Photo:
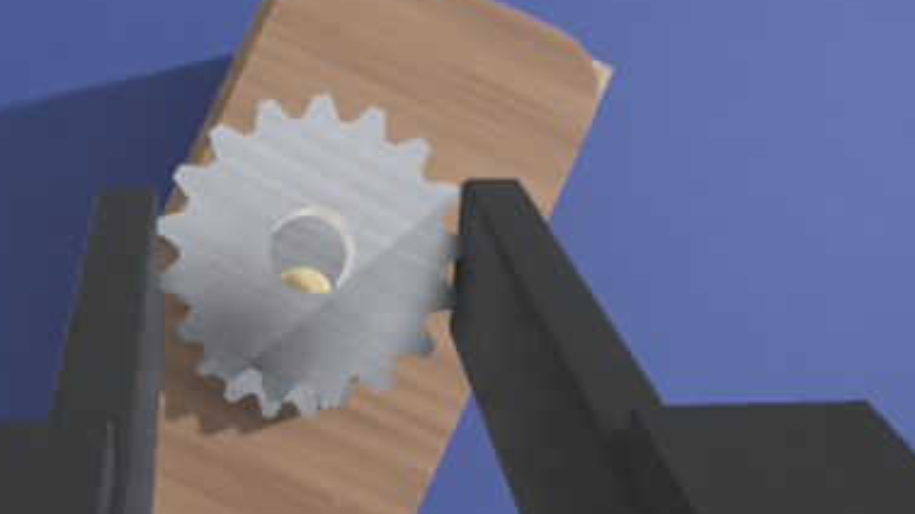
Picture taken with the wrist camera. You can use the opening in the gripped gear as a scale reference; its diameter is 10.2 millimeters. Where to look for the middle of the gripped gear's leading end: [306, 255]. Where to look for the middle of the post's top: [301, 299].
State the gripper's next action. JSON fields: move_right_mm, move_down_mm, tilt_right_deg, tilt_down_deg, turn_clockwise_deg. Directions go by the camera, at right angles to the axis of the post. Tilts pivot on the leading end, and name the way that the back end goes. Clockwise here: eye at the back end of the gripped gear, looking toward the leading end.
{"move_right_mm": 0.4, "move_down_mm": 5.1, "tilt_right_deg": 0, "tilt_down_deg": 0, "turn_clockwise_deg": 0}
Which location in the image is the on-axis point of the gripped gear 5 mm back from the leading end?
[309, 252]
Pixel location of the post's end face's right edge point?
[328, 299]
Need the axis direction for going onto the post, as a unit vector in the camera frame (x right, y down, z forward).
[0.00, 0.03, 1.00]
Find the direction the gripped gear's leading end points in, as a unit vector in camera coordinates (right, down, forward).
[0.00, 0.03, 1.00]
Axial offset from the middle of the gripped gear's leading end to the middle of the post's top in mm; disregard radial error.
Hard to tell when looking along the axis: probably 7 to 24 mm. A look from the side would settle it.
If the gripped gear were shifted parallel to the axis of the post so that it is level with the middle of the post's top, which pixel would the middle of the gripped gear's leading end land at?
[298, 262]
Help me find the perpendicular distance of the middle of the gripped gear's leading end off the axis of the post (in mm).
5.1 mm
